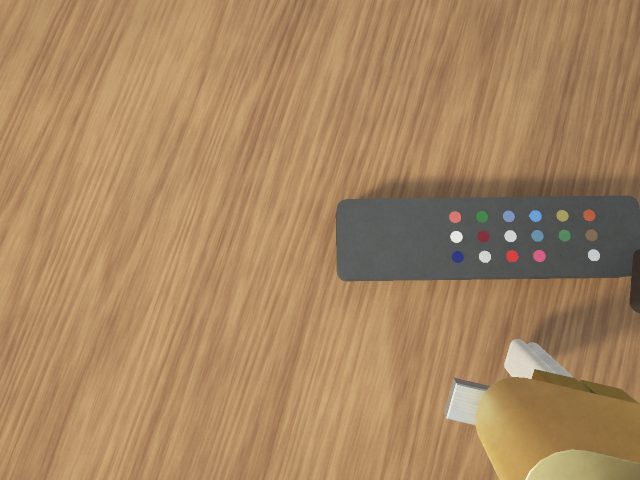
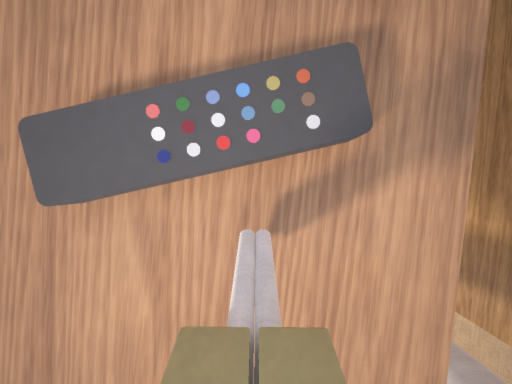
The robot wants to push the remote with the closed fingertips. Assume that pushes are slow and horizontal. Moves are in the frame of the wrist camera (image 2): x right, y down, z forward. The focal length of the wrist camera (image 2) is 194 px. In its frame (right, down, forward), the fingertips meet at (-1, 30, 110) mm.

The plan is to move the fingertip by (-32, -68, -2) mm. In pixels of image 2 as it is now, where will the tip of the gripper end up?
(196, 123)

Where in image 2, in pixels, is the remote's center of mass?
(201, 130)

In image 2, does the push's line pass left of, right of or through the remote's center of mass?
Through it

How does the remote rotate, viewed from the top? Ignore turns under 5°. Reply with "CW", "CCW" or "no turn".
no turn
